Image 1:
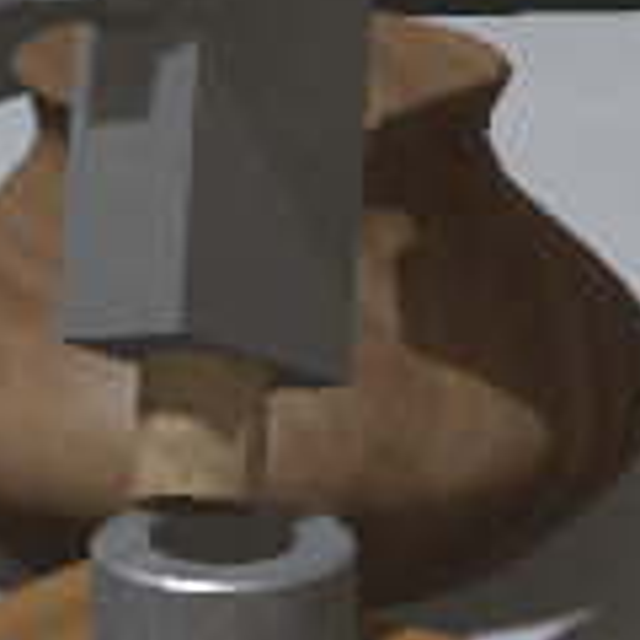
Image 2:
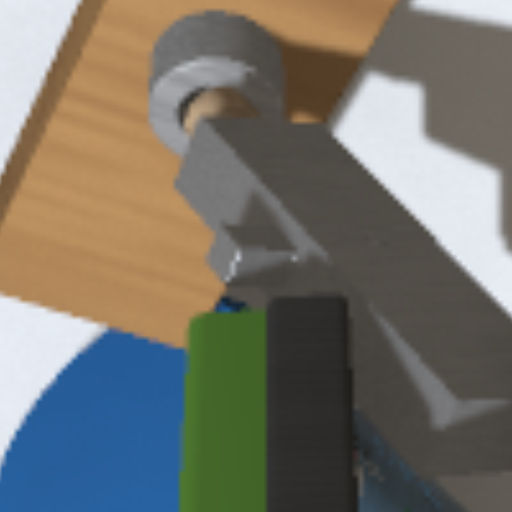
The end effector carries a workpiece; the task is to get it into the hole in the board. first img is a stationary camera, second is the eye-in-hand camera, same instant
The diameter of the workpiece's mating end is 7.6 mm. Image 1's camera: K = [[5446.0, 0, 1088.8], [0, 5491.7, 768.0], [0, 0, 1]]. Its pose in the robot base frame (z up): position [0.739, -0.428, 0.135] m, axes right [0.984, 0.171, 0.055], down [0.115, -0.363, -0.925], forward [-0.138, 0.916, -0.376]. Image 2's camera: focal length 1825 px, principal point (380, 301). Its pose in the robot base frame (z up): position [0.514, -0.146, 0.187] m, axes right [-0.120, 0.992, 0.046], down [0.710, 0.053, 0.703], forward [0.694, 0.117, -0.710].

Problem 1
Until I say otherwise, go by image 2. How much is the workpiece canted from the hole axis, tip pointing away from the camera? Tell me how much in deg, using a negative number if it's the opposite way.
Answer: 5

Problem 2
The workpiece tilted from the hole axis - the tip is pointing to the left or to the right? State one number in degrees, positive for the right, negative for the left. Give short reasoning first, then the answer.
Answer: Tip at (213, 114)
50 mm back along its center line: (461, 386)
If it were straight, that would be at (203, 457)
The difference has a component of 256.7 px to the right
At about 10.71 px/mm, that's 256.7 / 10.71 = 24.0 mm
Its tail end leans asin(24.0 / 50) = 29° that way, so its tip points to the left
So: -29

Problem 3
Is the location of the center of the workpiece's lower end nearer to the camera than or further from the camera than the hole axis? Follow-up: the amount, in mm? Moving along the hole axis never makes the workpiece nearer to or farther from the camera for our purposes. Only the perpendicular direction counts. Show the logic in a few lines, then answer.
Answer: Image 2: tip at (213, 114), hole at (215, 115)
Image 1: tip at (196, 506), hole at (224, 538)
Let g be the gap along the axis, d the offset away from image 2's camera, and s the offset to the right in image 2
s ≈ -0.2 mm
In image 2 it looks 0.0 mm out along the axis: 0.63 g + 0.78 d = 0.0
In image 1 it looks 1.9 mm out along the axis: 0.94 g - 0.1 d + 0.33 s = 1.9
Solving: g = 1.9 mm, d = -1.6 mm
So: Nearer, 1.6 mm
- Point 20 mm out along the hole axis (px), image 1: (222, 205)
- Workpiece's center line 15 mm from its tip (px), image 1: (212, 251)
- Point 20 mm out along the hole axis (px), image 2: (212, 235)
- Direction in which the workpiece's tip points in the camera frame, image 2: [-0.52, -0.58, 0.63]
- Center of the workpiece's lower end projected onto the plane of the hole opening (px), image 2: (214, 104)
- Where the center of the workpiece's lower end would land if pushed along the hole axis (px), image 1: (196, 537)
